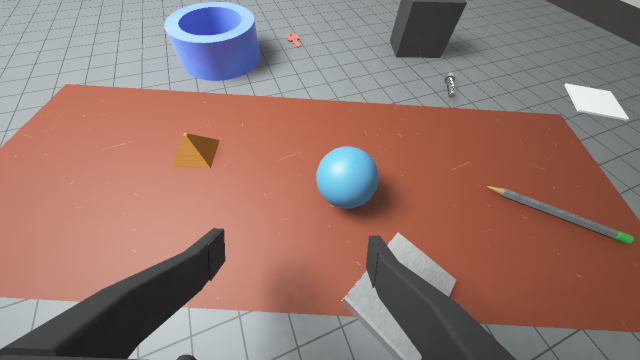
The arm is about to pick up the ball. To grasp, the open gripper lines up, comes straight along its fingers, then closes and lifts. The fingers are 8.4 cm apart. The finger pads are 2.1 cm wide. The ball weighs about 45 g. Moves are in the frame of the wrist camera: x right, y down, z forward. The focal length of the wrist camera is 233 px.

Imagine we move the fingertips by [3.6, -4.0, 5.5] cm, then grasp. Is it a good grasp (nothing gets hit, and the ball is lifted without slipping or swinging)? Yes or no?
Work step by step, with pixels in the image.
Open fingertips: [296, 178] and [397, 183]
Their height above the table: 2.9 cm
Way in: clear.
The fingers overlap it by 2.0 cm from their tips.
Width at the pads: 4.9 cm
Once gripped, the pads press on it about 15° from head-on.
Weight: about 45 g
Center of mass: [347, 177]
The pads can hold that.
Answer: Yes
